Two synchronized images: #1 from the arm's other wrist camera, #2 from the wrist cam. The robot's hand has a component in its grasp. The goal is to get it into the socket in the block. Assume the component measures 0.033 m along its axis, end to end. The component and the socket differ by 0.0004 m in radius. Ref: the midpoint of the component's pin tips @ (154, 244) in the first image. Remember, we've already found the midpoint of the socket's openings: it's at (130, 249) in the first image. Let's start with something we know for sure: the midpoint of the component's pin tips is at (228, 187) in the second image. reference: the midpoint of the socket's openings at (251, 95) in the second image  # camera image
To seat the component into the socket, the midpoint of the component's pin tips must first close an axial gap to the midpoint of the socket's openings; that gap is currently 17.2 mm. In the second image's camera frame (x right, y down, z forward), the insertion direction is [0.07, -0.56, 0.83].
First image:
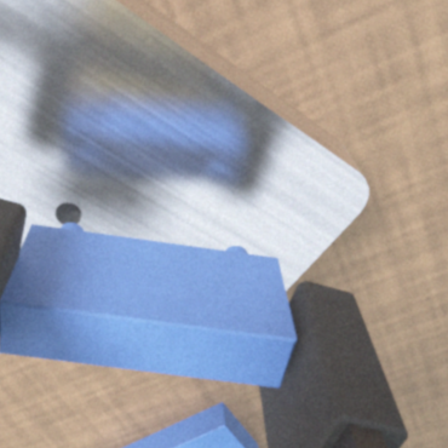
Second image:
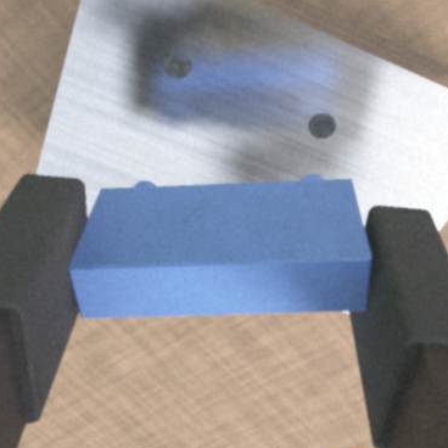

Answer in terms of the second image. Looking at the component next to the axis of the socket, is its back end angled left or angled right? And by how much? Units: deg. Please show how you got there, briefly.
Leading end at (228, 187)
30 mm back along its center line: (220, 280)
If it were straight, that would be at (212, 279)
The difference has a component of 8.4 px right
At about 6.33 px/mm, that's 8.4 / 6.33 = 1.3 mm
Its back end leans asin(1.3 / 30) = 2° that way, so its leading end points left
So: right, 2°
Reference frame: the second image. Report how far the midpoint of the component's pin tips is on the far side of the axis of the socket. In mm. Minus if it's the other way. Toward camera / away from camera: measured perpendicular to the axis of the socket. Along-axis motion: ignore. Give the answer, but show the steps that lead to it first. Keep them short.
The second image: leading end at (228, 187), socket at (251, 95)
The first image: leading end at (154, 244), socket at (130, 249)
Let g be the gap along the axis, d the offset away from the second image's camera, and s the offset to the right in the second image
s ≈ -1.4 mm
In the second image it looks 18.1 mm out along the axis: 0.36 g + 0.93 d + 0.01 s = 18.1
In the first image it looks -1.3 mm out along the axis: 0.52 g - 0.83 d - 0.22 s = -1.3
Solving: g = 17.3 mm, d = 12.8 mm
So: 12.8
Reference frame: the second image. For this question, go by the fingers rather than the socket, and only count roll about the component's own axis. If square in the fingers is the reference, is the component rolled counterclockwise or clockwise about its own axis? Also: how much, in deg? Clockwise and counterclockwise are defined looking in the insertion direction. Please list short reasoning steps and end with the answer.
Across its leading end, its midline runs from (134, 191) to (325, 183)
Square in the fingers, that would run from (132, 178) to (324, 195)
So it's rolled about 8° counterclockwise
So: counterclockwise, 8°
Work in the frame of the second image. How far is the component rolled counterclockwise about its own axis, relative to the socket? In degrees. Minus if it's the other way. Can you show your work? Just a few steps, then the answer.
Across its leading end, its midline runs from (134, 191) to (325, 183)
Matched to the socket, that would run from (137, 152) to (315, 219)
So it's rolled about 26° counterclockwise
So: 26
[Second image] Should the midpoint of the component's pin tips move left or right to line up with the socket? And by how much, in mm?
right, 1.4 mm
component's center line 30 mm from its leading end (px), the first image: (146, 337)
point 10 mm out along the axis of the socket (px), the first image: (129, 272)
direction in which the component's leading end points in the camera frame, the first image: [0.02, -0.56, 0.83]
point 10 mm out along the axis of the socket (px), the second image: (248, 114)
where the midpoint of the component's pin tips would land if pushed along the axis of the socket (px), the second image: (235, 149)
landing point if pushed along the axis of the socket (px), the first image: (154, 204)
